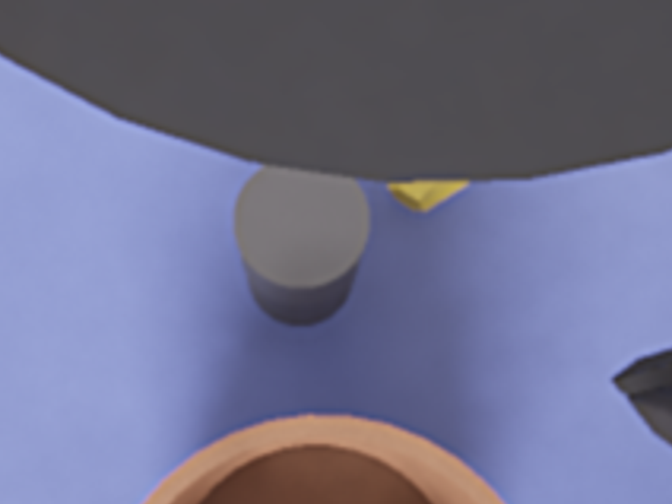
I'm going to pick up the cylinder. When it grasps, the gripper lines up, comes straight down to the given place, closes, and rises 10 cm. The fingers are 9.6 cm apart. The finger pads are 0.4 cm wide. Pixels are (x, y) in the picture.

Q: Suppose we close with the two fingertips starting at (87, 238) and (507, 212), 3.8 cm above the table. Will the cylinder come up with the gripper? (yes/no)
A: yes
